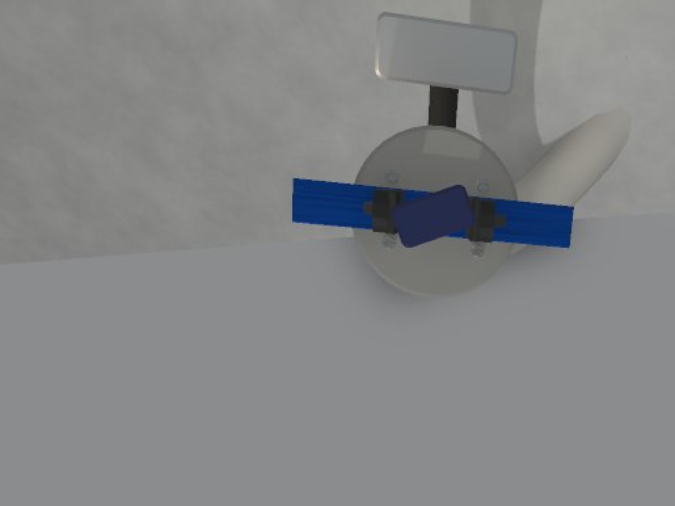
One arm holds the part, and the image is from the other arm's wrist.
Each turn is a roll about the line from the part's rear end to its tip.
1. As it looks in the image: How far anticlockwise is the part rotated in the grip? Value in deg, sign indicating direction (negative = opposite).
24.0
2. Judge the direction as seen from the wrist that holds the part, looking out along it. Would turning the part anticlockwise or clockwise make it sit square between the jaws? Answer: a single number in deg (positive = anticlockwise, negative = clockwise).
24.0
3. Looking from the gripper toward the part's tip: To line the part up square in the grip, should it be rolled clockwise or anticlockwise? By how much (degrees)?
24.0° anticlockwise
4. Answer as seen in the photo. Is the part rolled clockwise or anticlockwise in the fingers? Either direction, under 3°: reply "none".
Anticlockwise
